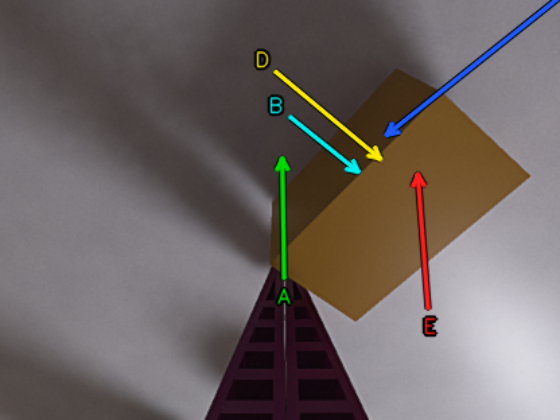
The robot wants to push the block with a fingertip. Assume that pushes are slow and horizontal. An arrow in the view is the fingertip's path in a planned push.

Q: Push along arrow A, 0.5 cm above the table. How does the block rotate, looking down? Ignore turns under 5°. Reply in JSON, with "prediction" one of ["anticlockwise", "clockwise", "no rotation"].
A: {"prediction": "clockwise"}
